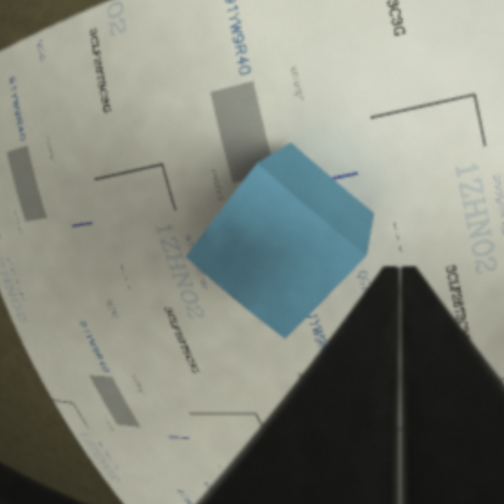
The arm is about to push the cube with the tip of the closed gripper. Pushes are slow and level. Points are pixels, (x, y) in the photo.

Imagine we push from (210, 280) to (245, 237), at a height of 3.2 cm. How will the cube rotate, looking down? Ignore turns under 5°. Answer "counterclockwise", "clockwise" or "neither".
clockwise
